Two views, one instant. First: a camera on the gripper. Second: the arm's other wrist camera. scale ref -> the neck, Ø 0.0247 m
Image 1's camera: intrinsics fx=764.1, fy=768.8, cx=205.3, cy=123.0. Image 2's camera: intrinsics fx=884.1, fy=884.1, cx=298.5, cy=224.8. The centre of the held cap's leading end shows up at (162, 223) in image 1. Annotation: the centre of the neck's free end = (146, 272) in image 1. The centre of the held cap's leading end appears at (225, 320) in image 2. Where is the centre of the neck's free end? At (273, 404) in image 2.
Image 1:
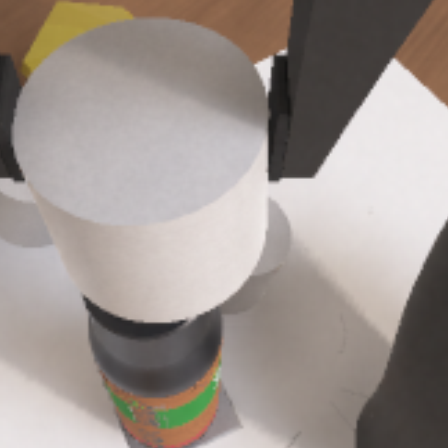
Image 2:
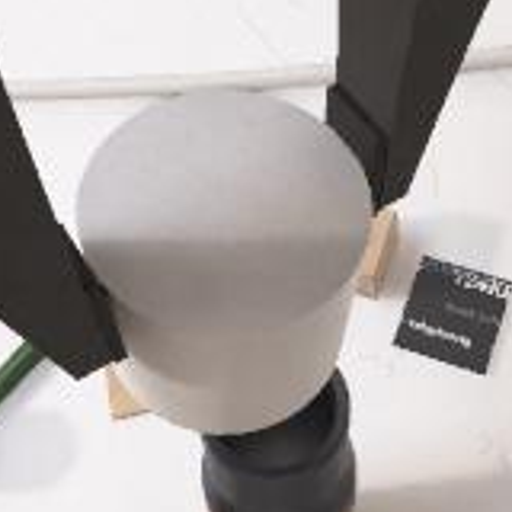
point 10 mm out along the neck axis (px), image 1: (142, 251)
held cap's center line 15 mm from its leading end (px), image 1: (151, 169)
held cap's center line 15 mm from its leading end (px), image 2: (226, 263)
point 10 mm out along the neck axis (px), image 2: (271, 378)
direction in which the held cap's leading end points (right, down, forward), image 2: [-0.07, 0.54, 0.84]
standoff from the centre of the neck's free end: 27.7 mm
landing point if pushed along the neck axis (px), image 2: (239, 404)
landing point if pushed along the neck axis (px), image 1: (169, 288)

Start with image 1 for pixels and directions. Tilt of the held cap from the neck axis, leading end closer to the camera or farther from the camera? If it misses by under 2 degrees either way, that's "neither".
closer

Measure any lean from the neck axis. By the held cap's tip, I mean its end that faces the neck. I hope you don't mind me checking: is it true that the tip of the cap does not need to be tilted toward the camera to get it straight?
Yes

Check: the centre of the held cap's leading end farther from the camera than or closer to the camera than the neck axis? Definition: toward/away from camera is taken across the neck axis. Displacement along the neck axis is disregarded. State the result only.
closer

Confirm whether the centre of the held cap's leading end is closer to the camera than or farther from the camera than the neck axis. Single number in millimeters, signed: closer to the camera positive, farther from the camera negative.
3.8

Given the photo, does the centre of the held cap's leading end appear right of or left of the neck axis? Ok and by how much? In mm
3.8 mm right

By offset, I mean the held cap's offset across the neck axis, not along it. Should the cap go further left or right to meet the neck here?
left

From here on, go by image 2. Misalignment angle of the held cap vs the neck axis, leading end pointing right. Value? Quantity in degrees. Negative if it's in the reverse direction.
-4

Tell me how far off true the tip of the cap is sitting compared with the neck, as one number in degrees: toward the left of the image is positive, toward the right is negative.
4°
